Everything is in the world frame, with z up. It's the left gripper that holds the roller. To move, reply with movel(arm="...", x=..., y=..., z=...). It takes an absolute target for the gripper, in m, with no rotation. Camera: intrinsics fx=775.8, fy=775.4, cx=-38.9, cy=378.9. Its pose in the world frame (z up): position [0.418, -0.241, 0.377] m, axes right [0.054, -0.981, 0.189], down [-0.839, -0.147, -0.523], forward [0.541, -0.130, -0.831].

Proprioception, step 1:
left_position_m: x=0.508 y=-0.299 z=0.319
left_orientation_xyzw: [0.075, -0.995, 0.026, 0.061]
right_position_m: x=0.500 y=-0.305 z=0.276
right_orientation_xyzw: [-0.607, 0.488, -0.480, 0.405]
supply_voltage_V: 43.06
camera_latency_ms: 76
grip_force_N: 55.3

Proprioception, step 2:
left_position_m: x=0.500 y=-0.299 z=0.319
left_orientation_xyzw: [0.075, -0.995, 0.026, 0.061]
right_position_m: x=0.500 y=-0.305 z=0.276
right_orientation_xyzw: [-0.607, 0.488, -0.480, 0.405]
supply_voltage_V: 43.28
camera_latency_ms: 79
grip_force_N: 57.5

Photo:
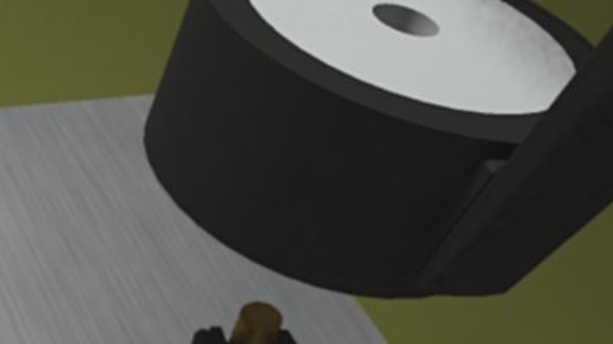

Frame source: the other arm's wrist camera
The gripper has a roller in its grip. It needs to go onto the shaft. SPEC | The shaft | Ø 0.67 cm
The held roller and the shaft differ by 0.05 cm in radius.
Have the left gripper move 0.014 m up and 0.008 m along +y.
movel(arm="left", x=0.500, y=-0.291, z=0.333)
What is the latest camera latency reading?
79 ms
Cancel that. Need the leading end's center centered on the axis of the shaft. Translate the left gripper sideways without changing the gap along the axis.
movel(arm="left", x=0.499, y=-0.299, z=0.319)
